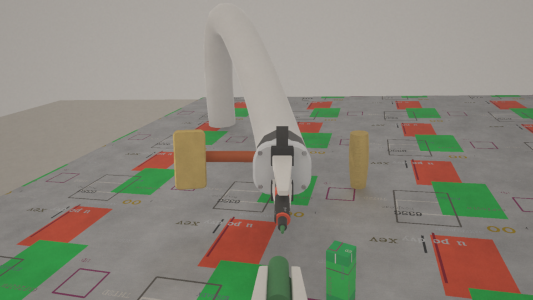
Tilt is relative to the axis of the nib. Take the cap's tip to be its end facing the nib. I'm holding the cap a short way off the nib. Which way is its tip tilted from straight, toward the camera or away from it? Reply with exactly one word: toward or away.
away
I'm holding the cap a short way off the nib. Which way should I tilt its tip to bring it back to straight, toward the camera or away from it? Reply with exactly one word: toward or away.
toward
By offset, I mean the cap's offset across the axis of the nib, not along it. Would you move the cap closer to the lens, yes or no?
Yes
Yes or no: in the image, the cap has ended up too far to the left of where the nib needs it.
Yes
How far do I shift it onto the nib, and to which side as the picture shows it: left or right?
2.3 mm to the right
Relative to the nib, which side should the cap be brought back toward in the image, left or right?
Right
